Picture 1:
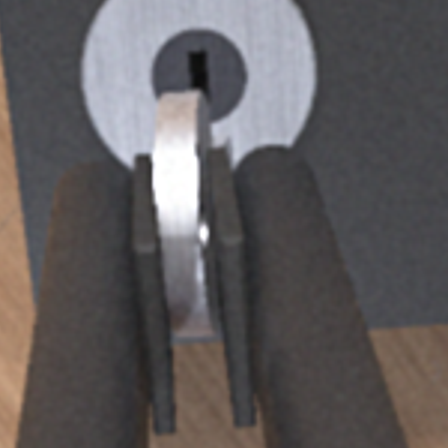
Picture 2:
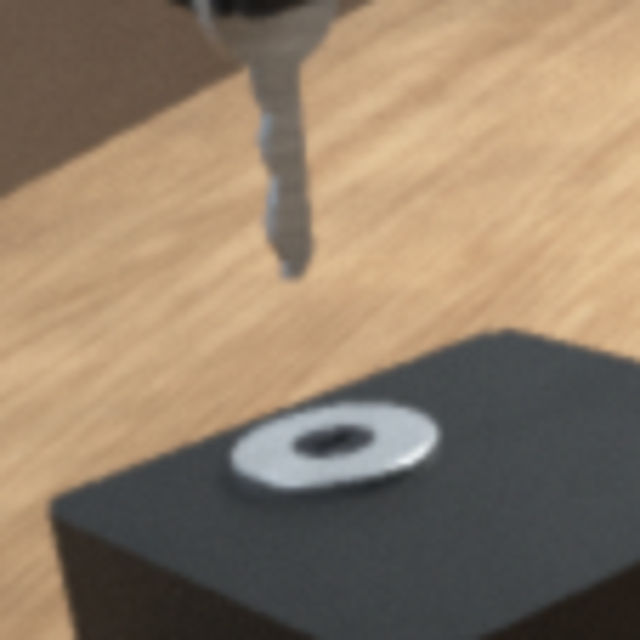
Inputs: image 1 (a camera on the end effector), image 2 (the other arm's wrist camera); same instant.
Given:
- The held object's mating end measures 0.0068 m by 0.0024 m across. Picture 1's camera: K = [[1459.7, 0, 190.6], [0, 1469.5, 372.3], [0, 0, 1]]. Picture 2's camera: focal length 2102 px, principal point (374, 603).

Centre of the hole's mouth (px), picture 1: (199, 77)
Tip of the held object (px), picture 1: (223, 161)
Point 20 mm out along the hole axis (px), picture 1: (197, 109)
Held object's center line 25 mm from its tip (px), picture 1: (204, 192)
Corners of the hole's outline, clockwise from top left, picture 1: (187, 51), (206, 49), (211, 103), (191, 104)
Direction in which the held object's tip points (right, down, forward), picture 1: [0.10, -0.26, 0.96]
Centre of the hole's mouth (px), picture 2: (333, 441)
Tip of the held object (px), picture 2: (291, 279)
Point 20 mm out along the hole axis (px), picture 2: (315, 312)
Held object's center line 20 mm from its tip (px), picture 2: (279, 134)
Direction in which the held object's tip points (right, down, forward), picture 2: [0.07, 0.95, 0.30]
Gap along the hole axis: 27 mm
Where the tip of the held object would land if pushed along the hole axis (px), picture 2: (318, 455)
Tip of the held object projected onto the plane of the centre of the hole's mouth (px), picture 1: (222, 112)

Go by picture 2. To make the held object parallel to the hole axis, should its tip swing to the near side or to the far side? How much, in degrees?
7° to the far side

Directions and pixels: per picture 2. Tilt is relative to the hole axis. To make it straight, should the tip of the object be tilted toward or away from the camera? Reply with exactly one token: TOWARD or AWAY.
AWAY

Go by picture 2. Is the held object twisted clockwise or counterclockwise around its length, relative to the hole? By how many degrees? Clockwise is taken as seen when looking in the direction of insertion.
0°

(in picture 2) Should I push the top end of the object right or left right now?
Left

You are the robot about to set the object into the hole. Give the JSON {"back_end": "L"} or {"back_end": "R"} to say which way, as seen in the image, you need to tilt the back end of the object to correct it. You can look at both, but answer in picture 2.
{"back_end": "L"}

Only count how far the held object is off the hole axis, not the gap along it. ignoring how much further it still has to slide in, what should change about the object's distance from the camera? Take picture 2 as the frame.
make it farther

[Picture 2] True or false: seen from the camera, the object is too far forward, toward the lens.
True
